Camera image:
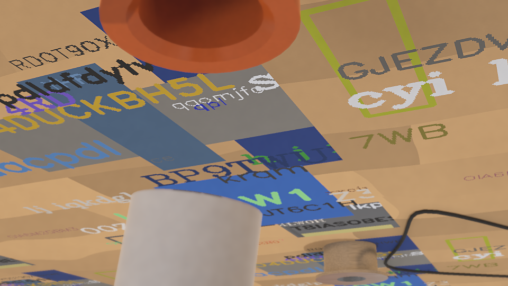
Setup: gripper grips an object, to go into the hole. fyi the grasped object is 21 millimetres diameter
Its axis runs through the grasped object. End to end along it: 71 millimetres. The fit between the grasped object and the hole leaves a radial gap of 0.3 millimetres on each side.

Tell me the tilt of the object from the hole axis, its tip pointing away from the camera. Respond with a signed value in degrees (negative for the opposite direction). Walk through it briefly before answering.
If it were straight, the object would be seen about 73° from end-on
It's seen about 79° from end-on
Its tail end leans 79 - 73 = 6° away from the camera, so its tip points towards the camera
Answer: -6
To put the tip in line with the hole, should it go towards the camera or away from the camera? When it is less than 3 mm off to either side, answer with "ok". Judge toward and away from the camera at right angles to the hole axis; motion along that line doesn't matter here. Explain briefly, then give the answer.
Tip at (197, 204), hole at (201, 25)
Gap along the axis ≈ 30.4 mm
Pushed straight in, it lands at (203, 40)
Its miss has a component of 15.3 px away from the camera
Scale that way ≈ 3.12 px/mm
Offset = 15.3 / 3.12 = 4.9 mm
Answer: towards
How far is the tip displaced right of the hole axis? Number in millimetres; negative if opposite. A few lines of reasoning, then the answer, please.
Tip at (197, 204), hole at (201, 25)
Gap along the axis ≈ 30.4 mm
Pushed straight in, it lands at (203, 40)
Its miss has a component of 3.1 px right
Scale that way ≈ 5.74 px/mm
Offset = 3.1 / 5.74 = 0.5 mm
Answer: 0.5
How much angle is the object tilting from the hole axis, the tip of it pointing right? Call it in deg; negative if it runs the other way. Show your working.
Tip at (197, 204)
10 mm back along its center line: (187, 267)
If it were straight, that would be at (195, 266)
The difference has a component of 7.7 px left
At about 6.51 px/mm, that's 7.7 / 6.51 = 1.2 mm
Its tail end leans asin(1.2 / 10) = 7° that way, so its tip points right
Answer: 7
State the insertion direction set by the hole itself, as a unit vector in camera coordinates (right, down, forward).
[0.00, -0.92, 0.38]
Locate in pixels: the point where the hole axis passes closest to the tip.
(194, 194)
